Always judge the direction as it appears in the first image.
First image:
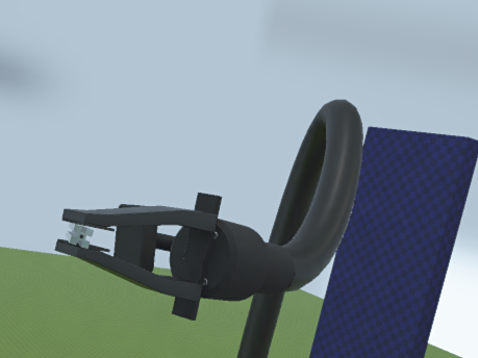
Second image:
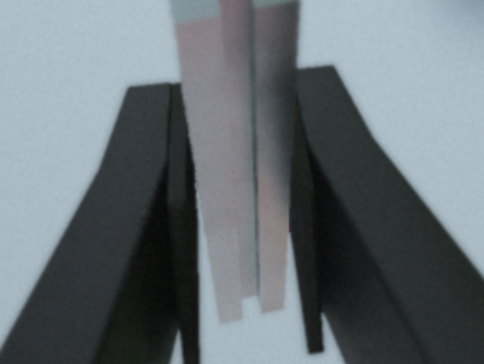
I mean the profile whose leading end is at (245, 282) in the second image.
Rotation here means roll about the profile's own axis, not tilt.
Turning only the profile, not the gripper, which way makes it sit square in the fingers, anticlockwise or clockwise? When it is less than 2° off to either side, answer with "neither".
anticlockwise
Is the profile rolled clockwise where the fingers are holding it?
yes
